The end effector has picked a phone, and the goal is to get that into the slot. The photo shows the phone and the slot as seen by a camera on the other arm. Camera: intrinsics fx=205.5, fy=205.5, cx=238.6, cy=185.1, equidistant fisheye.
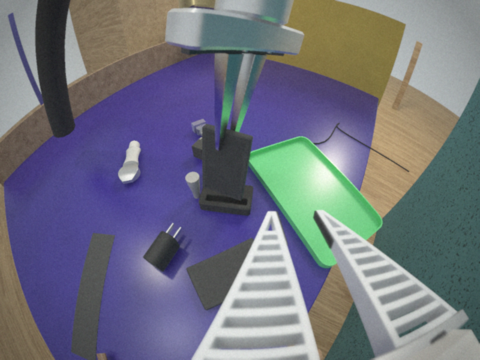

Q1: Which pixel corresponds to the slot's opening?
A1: (226, 199)

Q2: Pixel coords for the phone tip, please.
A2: (222, 192)

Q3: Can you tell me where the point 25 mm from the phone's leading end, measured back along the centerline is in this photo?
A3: (223, 178)

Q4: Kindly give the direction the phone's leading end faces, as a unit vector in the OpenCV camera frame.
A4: [-0.10, 0.74, 0.67]

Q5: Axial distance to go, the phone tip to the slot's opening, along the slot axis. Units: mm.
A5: Can't tell exactly from this far: roughly 0 to 16 mm. A closer look would settle it.

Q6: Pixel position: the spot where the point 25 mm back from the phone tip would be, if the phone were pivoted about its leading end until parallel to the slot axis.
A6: (221, 180)

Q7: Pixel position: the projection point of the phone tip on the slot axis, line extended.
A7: (225, 195)

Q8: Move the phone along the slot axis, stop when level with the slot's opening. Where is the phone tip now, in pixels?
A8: (222, 196)

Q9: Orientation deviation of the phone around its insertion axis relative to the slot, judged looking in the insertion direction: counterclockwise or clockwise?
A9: clockwise

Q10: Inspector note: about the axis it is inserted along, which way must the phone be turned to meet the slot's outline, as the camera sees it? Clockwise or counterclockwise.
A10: counterclockwise

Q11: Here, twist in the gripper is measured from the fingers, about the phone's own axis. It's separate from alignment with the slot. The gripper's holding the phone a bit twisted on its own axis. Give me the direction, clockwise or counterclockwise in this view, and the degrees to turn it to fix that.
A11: Clockwise, 21.4°

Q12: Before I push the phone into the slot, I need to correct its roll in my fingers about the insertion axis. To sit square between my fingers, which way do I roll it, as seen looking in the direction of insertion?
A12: Clockwise

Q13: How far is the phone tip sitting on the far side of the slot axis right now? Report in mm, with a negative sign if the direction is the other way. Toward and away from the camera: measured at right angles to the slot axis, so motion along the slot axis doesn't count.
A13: 5

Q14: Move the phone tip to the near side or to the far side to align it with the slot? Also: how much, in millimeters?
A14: 5 mm to the near side

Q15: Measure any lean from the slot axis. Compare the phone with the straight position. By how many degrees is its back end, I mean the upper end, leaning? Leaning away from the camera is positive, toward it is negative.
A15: +8.6°

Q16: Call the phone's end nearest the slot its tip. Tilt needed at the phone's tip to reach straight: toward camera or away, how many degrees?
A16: Away, 8.6°

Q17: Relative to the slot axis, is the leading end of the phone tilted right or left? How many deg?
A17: 6.9° left
